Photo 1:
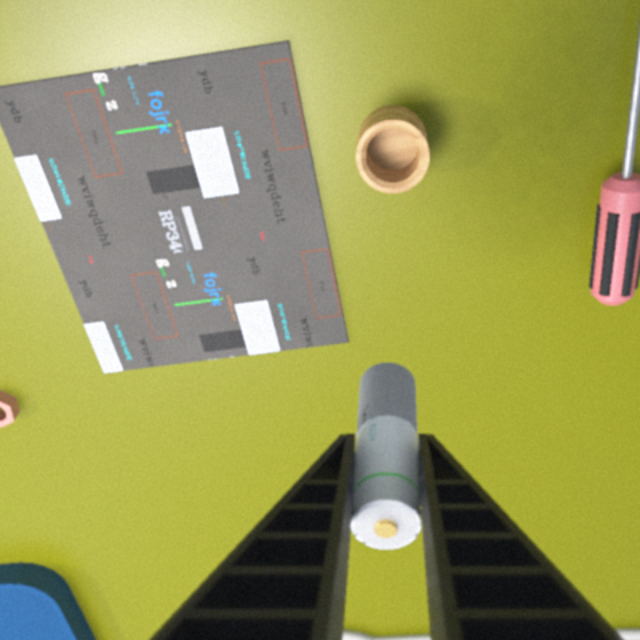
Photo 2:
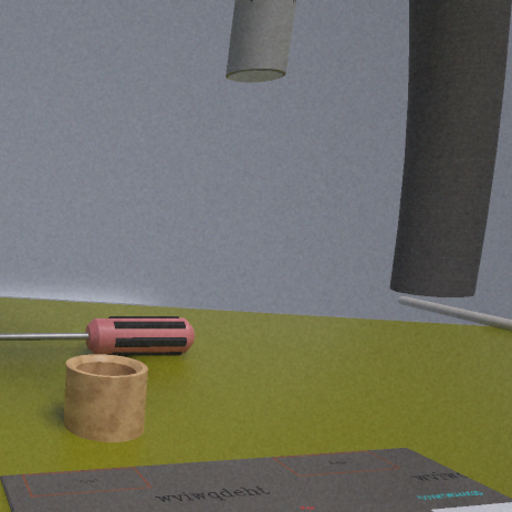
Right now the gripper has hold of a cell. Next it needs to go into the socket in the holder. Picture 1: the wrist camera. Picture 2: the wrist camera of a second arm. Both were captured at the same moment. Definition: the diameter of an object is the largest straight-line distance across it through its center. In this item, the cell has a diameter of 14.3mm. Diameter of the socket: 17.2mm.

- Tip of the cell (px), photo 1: [387, 384]
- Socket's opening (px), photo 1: [392, 157]
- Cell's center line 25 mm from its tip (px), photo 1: [386, 447]
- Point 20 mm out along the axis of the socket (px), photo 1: [393, 178]
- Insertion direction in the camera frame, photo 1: [0.00, -0.57, 0.82]
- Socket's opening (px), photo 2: [106, 365]
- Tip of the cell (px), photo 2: [254, 76]
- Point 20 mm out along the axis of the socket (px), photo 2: [109, 296]
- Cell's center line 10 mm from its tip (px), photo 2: [260, 35]
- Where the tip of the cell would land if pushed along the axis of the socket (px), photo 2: [227, 367]
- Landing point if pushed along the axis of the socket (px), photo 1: [387, 258]
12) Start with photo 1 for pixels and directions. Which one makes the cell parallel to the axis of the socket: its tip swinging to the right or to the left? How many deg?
Left, 1°
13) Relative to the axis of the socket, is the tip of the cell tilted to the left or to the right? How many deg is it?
Right, 1°
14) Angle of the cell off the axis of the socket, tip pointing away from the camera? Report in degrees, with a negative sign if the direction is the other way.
-2
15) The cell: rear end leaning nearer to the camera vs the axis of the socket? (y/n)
No
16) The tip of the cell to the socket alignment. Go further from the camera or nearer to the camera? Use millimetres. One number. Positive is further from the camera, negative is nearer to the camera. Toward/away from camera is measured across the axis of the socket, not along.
-35
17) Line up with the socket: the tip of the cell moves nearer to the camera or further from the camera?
Nearer
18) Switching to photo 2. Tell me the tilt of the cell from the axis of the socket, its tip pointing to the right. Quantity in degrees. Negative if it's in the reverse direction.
-2
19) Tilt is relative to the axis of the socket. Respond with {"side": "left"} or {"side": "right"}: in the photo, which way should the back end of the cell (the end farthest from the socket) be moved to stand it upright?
{"side": "left"}
